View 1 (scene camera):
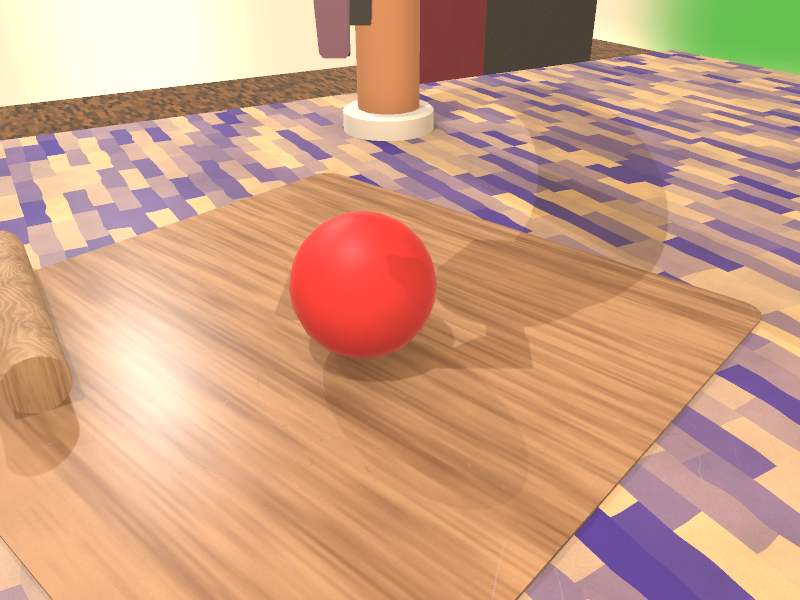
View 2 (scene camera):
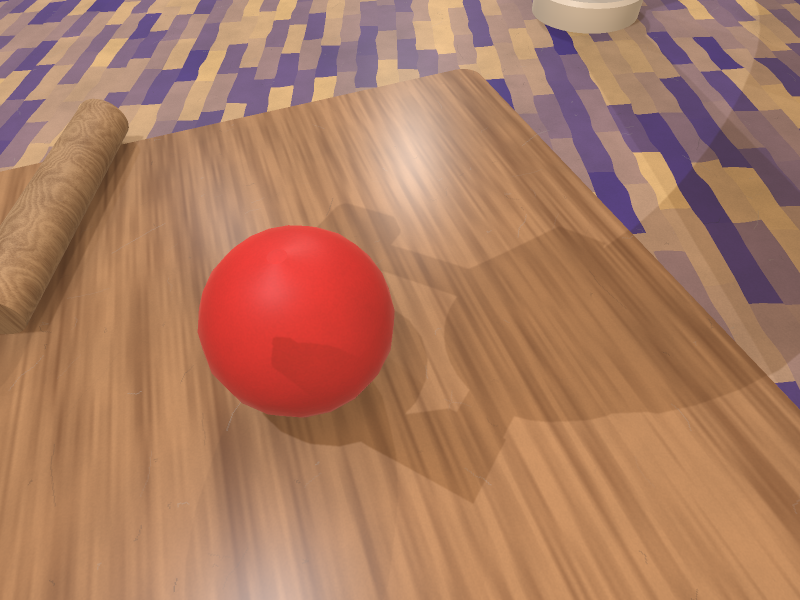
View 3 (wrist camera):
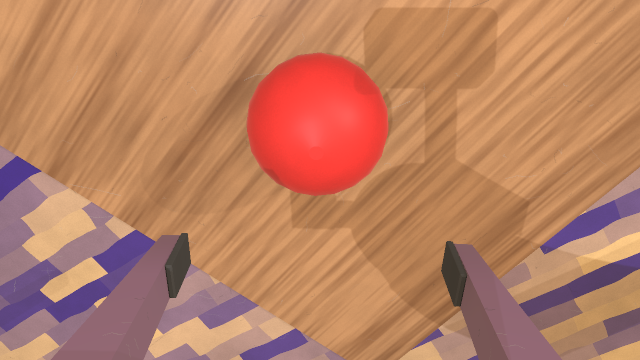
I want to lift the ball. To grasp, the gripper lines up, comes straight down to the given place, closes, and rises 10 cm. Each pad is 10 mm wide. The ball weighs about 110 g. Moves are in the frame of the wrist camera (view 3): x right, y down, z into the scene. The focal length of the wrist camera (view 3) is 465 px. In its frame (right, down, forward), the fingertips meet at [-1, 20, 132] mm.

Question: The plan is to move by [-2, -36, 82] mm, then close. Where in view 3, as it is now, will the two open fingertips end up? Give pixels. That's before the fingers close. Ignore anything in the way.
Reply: [235, 143] and [391, 148]

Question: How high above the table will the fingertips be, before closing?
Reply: 59 mm

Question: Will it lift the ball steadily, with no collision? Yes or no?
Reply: No
